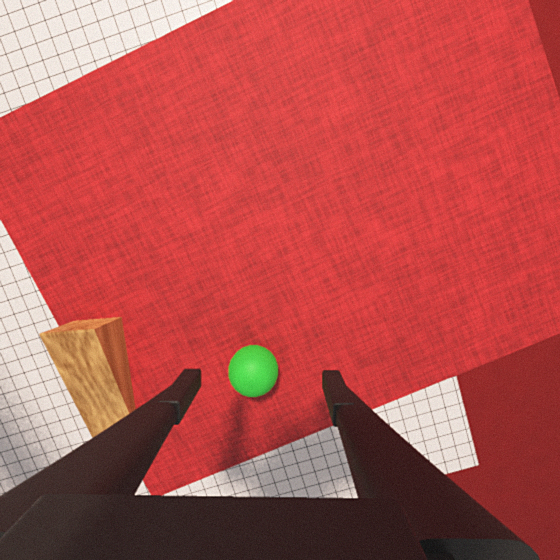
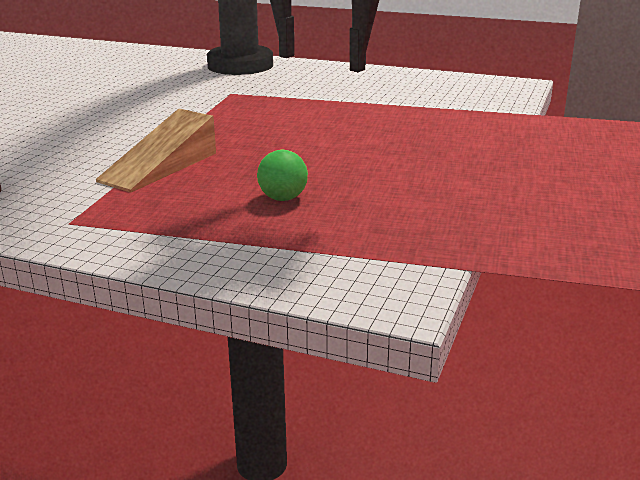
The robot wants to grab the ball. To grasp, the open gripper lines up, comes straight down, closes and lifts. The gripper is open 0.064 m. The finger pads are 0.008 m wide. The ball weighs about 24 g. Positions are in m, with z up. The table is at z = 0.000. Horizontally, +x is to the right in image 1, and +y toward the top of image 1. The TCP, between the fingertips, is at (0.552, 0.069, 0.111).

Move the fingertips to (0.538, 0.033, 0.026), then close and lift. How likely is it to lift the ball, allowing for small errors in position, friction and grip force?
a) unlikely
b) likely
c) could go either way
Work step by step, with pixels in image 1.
Open fingertips: (214, 372) and (290, 372)
Their height above the table: 0.026 m
Way in: clear.
The fingers overlap it by 0.017 m from their tips.
Width at the pads: 0.040 m
Once gripped, the pads press on it about 10° from head-on.
Weight: about 24 g
Center of mass: (253, 370), 0.001 m horizontally from the middle of where it's gripped
The pads can hold that.
Answer: b

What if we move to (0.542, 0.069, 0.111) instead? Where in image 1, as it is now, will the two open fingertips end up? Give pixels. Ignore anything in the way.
(183, 377) and (303, 379)

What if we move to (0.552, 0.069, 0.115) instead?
(199, 381) and (323, 382)

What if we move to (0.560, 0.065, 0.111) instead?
(217, 385) and (337, 387)

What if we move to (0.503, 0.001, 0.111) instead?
(118, 493) and (232, 494)

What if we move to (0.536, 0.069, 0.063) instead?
(197, 346) and (289, 347)

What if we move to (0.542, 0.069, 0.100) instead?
(189, 369) and (301, 370)

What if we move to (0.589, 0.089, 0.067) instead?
(273, 321) and (367, 322)
